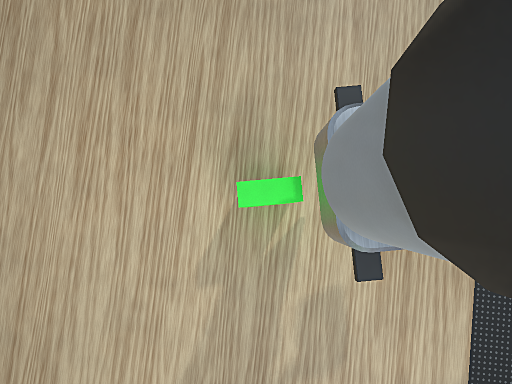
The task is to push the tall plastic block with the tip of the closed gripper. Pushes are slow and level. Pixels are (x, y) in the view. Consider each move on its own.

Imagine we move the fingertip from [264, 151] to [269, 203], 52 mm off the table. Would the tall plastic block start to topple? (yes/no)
yes

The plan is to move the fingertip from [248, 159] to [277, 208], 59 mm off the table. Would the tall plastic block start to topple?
Yes.
